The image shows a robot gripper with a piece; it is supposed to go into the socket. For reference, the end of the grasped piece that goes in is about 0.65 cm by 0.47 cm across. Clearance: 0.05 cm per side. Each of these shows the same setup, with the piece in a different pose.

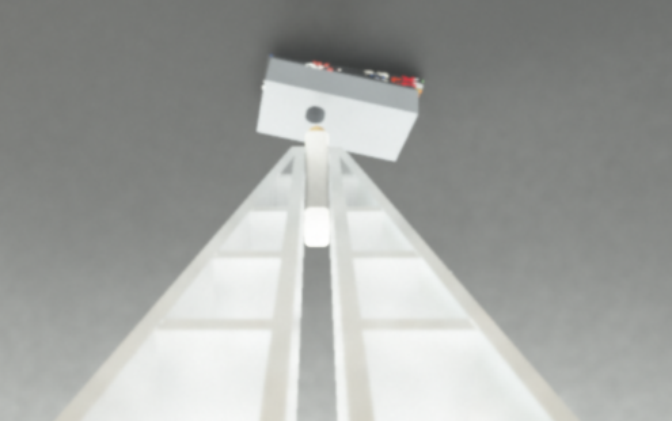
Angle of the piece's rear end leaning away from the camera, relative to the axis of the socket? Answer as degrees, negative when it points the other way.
-6
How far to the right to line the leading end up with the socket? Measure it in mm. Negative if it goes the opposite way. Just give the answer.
-1.3
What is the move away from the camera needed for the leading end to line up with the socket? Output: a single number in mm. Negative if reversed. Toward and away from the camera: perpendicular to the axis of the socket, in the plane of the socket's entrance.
0.5
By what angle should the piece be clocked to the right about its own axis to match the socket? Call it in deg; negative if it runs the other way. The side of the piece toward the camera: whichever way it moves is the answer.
11
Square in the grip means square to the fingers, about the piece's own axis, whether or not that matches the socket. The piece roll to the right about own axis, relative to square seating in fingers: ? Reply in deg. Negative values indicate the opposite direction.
0
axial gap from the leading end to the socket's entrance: 7.4 mm

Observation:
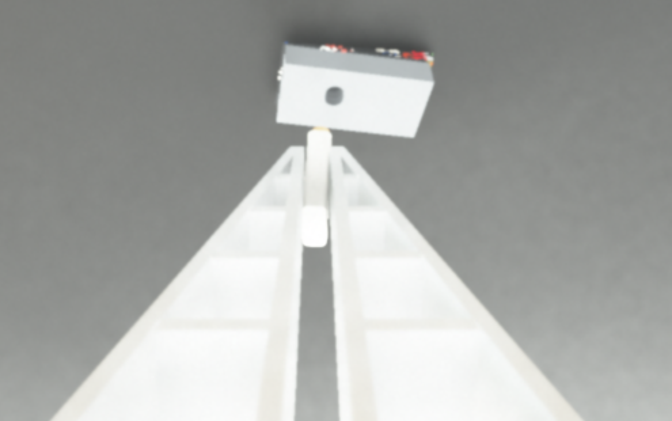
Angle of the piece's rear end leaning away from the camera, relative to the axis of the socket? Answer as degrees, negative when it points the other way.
-1
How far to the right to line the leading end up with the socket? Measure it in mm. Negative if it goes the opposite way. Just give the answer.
4.1
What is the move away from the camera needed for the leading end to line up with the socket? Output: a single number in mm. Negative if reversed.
-1.6
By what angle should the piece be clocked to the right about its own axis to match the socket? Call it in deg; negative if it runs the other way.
9
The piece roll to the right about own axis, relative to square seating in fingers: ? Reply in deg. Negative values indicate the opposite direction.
0
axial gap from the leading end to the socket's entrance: 14.5 mm

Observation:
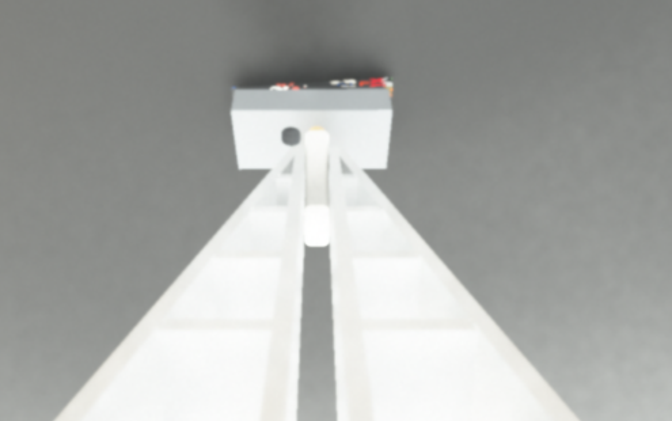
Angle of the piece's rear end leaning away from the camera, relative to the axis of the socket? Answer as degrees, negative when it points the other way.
0
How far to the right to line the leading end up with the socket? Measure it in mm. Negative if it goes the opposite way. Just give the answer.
-7.2
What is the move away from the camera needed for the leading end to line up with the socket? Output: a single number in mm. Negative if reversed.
1.1
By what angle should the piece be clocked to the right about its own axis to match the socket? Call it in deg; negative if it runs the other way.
0
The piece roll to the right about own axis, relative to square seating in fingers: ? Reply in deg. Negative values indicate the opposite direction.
0
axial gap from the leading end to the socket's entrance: 0.1 mm

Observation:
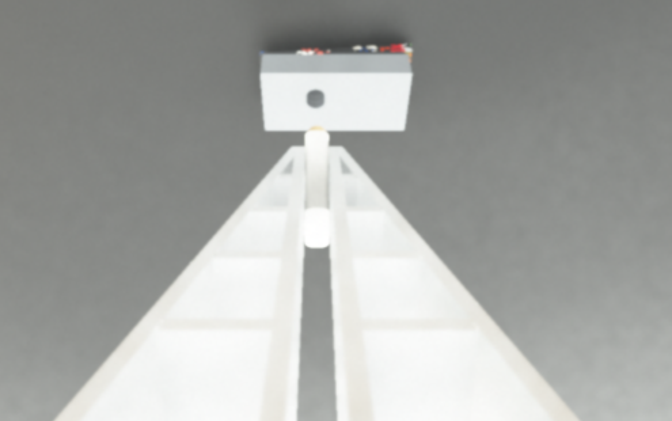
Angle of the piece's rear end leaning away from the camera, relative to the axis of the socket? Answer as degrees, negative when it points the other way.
1
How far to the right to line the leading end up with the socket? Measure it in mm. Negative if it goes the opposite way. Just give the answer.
-0.3
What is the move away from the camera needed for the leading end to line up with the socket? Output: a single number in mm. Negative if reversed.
0.0
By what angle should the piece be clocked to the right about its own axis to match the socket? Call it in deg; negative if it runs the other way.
0
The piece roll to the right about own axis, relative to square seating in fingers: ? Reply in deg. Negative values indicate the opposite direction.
0
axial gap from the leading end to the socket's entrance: 14.9 mm
